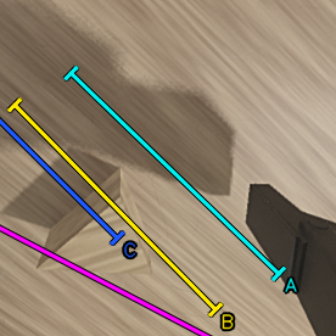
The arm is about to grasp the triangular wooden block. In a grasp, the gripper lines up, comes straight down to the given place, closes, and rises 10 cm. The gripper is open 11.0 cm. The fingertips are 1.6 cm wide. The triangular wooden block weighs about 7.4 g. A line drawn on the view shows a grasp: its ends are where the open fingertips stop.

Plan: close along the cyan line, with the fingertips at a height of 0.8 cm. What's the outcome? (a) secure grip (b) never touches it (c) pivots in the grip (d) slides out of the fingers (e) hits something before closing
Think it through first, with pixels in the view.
Open fingertips: [71, 73] and [278, 273]
Way in: clear.
Between the pads: nothing. They close 0.7 cm to the side of it.
Answer: b
